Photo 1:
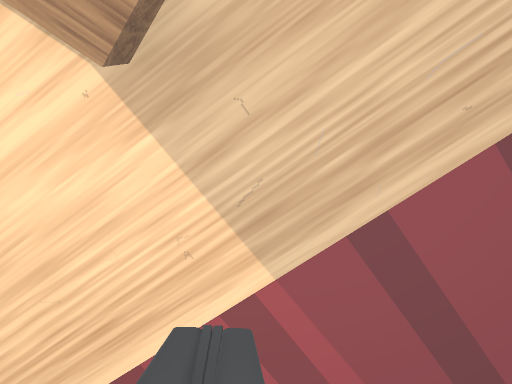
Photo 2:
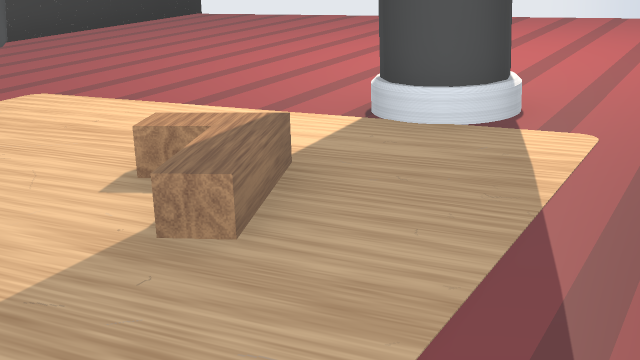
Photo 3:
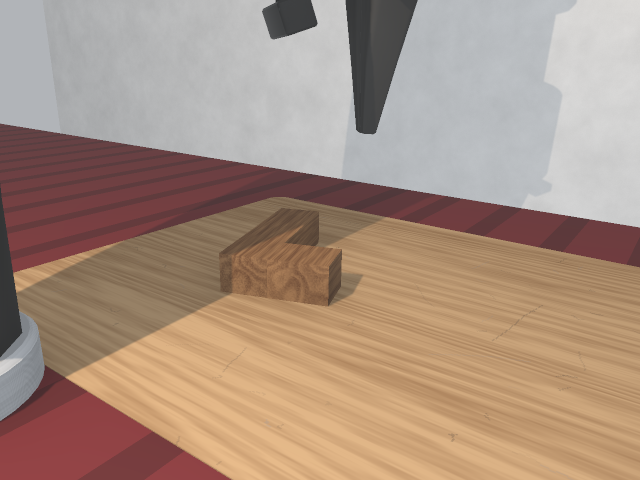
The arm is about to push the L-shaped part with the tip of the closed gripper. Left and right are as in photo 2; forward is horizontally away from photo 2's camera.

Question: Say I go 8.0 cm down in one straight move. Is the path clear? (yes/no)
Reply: no
